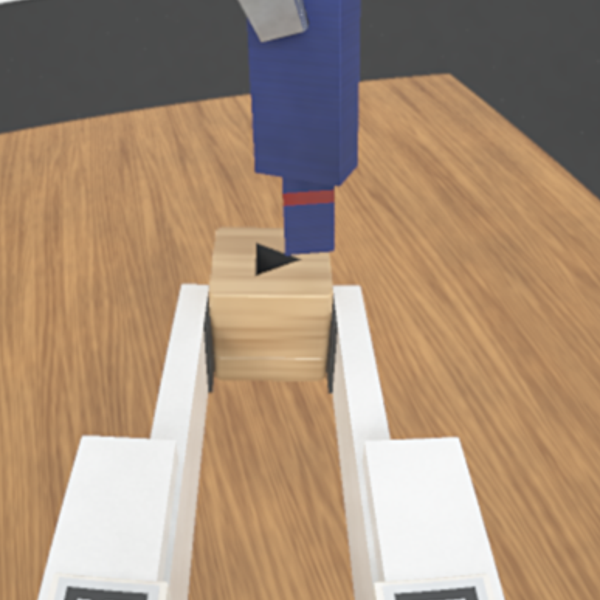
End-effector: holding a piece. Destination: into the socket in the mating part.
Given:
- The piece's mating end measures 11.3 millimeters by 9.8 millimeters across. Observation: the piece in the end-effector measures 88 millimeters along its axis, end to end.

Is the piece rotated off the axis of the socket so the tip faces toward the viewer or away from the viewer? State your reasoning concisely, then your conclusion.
Tip at x=307, y=246
50 mm back along its center line: x=304, y=28
If it were straight, that would be at x=319, y=36
The difference has a component of 10.3 px away from the viewer
At about 1.66 px/mm, that's 10.3 / 1.66 = 6.2 mm
Its tail end leans asin(6.2 / 50) = 7° that way, so its tip points toward the viewer
So: Toward

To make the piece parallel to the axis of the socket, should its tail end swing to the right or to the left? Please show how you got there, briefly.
Tip at x=307, y=246
50 mm back along its center line: x=304, y=28
If it were straight, that would be at x=319, y=36
The difference has a component of 14.5 px to the left
At about 5.2 px/mm, that's 14.5 / 5.2 = 2.8 mm
Its tail end leans asin(2.8 / 50) = 3° that way, so its tip points to the right
So: Right

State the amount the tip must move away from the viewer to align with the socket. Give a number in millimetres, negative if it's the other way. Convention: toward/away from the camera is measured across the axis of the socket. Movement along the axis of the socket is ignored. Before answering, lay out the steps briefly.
Tip at x=307, y=246, socket at x=271, y=259
Gap along the axis ≈ 7.0 mm
Pushed straight in, it lands at x=306, y=270
Its miss has a component of 10.0 px toward the viewer
Scale that way ≈ 2.68 px/mm
Offset = 10.0 / 2.68 = 3.7 mm
So: 3.7

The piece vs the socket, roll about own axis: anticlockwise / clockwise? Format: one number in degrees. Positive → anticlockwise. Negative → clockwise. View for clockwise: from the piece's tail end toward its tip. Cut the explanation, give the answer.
-25

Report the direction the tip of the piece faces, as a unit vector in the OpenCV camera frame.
[0.02, 0.86, 0.51]

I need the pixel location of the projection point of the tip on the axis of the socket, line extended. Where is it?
x=271, y=235
